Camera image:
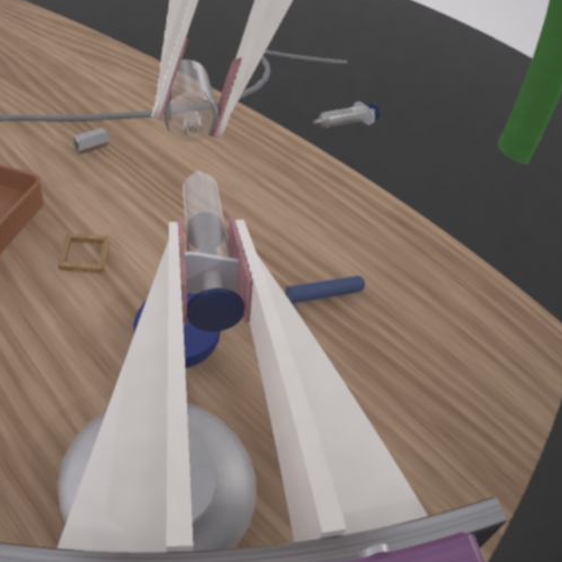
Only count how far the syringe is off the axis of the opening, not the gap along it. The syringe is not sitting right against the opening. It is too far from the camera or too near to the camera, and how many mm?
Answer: Too far from the camera, by 10 mm.

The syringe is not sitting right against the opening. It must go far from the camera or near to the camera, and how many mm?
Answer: Near to the camera, by 10 mm.

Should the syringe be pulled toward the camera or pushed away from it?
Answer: pulled
